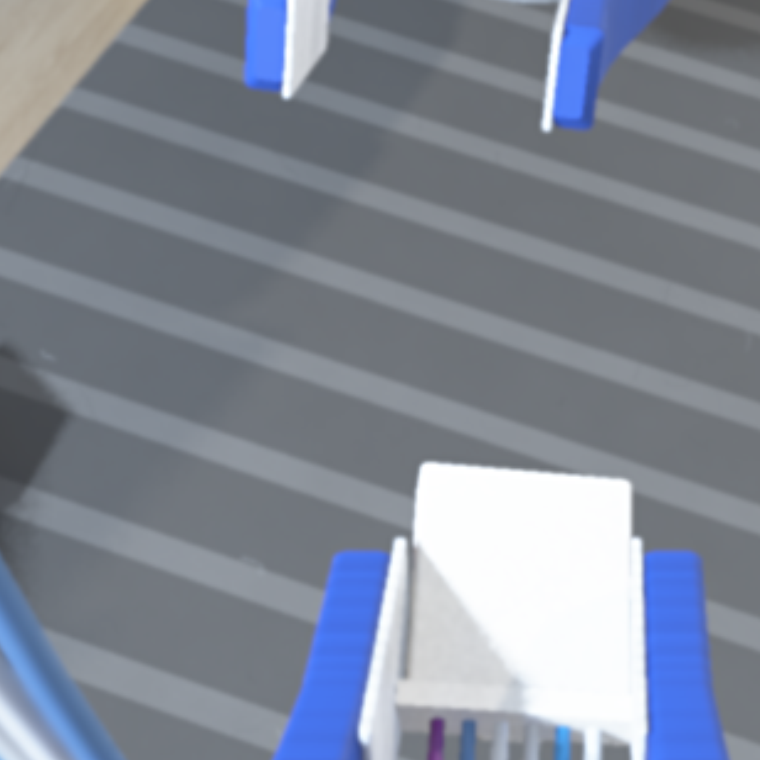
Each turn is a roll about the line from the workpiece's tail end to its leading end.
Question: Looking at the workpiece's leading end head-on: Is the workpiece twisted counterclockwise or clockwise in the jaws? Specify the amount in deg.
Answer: Counterclockwise, 10 degrees
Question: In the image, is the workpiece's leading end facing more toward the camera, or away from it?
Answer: Away
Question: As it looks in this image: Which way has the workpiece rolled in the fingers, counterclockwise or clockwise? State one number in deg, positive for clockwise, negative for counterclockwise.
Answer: 10
